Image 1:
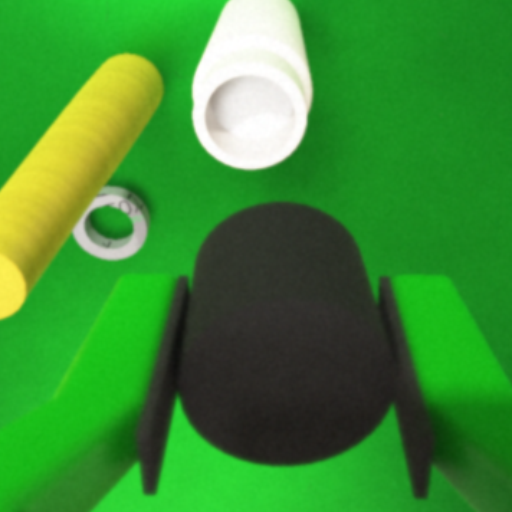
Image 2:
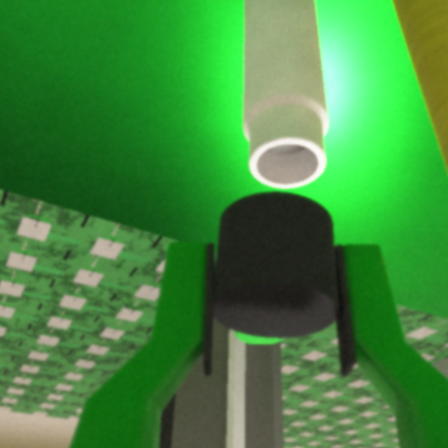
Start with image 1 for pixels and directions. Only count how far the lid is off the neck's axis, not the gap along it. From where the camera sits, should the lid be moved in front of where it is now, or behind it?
in front
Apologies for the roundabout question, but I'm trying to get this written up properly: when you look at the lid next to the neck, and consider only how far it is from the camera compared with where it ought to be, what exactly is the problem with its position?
It's too far from the camera
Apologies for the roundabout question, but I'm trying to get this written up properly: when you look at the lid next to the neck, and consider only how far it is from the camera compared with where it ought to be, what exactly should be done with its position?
Move it closer to the camera
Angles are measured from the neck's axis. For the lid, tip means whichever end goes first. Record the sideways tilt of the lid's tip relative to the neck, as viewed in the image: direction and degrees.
Left, 2°
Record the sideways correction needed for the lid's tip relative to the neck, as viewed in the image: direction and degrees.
Right, 2°
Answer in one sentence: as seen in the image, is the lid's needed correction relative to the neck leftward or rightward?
Its needed correction is leftward.
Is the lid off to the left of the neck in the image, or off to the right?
It's off to the right.
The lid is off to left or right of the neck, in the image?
Right
